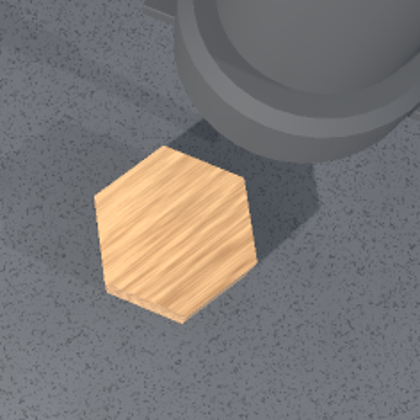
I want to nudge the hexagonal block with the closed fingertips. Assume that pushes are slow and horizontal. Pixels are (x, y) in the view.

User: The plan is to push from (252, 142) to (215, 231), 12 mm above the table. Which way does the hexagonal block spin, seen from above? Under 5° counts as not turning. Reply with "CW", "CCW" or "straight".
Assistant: CW
